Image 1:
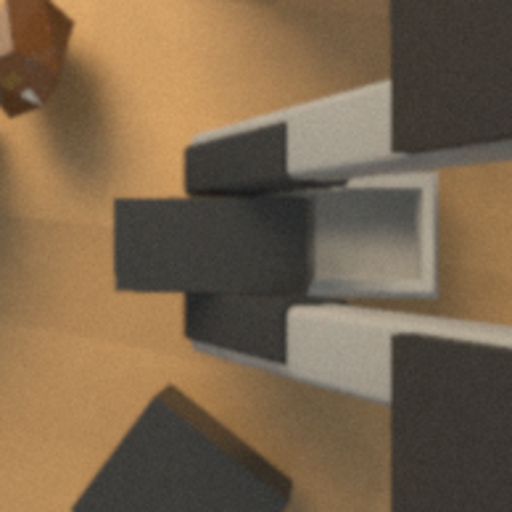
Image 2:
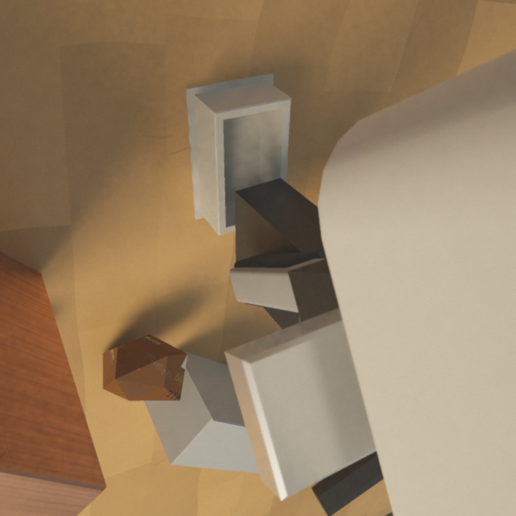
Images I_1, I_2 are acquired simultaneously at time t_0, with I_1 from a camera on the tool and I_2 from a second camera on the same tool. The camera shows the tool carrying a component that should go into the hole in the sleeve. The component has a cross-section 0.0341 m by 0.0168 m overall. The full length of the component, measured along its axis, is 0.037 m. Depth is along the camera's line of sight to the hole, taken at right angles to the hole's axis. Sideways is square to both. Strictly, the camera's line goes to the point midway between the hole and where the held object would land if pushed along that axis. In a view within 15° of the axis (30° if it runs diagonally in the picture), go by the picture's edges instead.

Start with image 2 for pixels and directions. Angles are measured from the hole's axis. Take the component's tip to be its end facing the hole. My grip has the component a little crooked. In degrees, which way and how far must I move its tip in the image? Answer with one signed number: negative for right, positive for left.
-3°

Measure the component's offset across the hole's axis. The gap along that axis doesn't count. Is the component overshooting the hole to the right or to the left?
left

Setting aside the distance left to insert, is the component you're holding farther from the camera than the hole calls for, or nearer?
Farther
